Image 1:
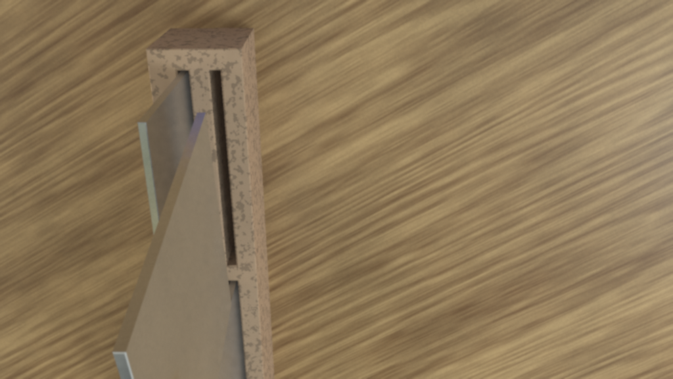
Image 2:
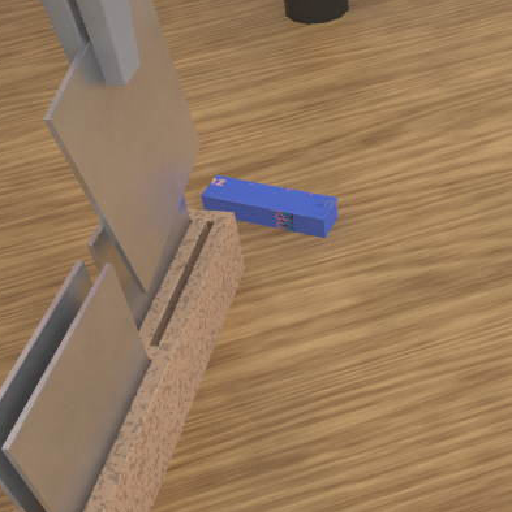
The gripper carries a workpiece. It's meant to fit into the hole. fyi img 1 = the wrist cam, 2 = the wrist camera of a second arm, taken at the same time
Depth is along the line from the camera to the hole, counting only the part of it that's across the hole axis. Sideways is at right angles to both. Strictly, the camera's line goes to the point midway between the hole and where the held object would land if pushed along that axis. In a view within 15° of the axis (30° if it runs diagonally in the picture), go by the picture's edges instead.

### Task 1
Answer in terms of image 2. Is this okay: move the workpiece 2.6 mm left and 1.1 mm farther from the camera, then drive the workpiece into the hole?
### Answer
Not yet. Swing the workpiece's back end 5 deg right and 10 deg farther from the camera, pivoting on its leading end. Then make that move, and slide it straight in.
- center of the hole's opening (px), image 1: (223, 175)
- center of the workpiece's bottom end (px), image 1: (216, 218)
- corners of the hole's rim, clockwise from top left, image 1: (208, 70), (220, 70), (236, 266), (226, 266)
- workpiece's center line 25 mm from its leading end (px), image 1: (200, 281)
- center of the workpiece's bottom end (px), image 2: (173, 214)
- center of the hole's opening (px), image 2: (183, 277)
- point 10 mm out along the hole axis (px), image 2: (177, 258)
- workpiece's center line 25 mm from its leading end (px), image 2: (151, 163)
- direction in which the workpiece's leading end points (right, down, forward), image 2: [0.14, 0.50, 0.85]
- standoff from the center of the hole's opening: 30.2 mm
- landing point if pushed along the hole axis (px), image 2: (190, 277)
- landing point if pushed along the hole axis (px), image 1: (232, 174)
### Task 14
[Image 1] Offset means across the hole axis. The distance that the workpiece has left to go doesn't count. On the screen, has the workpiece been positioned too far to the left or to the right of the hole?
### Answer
It has been positioned too far to the right.
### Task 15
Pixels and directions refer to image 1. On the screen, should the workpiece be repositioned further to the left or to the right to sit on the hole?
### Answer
It should be repositioned further to the left.
